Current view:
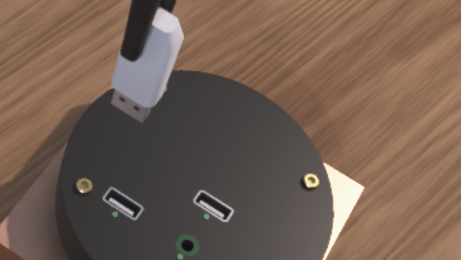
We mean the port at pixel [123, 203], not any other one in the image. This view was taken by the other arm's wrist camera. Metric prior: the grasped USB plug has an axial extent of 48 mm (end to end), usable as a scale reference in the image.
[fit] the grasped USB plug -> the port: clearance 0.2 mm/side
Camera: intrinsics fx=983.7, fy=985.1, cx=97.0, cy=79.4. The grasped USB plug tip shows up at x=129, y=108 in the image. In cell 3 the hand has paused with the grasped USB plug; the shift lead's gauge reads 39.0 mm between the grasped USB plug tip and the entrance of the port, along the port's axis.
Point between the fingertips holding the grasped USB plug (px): x=144, y=38
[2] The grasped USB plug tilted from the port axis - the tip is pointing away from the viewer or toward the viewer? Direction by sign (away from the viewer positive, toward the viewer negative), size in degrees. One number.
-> 0
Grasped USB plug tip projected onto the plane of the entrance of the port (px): x=110, y=168
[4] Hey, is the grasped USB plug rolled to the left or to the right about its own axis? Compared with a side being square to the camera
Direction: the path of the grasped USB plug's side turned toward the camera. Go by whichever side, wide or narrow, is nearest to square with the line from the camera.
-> Left
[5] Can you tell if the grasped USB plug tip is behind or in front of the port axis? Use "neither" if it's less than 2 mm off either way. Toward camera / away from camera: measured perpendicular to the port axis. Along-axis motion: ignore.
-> Behind
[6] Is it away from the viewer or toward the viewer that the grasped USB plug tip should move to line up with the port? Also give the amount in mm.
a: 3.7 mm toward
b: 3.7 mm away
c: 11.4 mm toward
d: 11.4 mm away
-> c
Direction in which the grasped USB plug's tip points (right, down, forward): [-0.15, 0.55, 0.82]
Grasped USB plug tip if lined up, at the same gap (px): x=144, y=146
